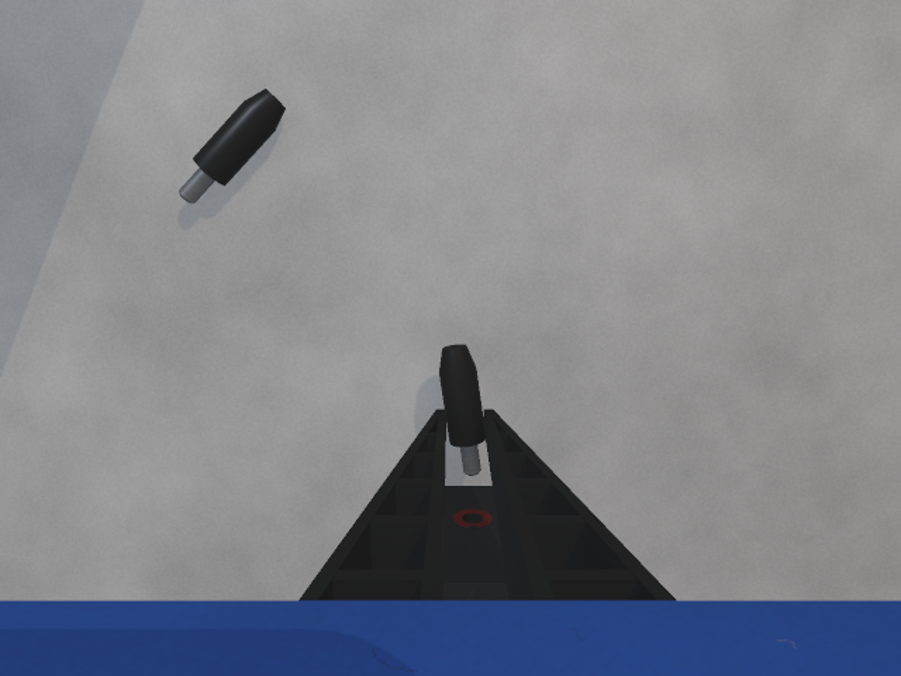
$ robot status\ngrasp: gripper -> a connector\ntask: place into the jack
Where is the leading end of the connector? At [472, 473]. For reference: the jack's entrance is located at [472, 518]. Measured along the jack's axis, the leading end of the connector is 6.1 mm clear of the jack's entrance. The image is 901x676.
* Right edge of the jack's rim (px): [483, 518]
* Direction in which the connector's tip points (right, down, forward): [0.14, 0.97, 0.19]
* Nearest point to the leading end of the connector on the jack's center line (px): [472, 497]
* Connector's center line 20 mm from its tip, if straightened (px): [473, 410]
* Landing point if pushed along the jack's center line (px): [472, 491]
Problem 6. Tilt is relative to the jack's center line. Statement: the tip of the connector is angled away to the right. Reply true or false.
true
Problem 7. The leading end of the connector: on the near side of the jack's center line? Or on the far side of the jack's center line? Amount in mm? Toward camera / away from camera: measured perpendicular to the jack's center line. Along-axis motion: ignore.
Far side, 17.3 mm
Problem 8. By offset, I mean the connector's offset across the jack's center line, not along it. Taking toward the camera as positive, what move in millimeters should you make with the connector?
17.3 mm
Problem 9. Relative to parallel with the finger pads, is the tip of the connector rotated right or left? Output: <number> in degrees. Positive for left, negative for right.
-8.2
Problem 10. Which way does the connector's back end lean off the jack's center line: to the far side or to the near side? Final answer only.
Near side
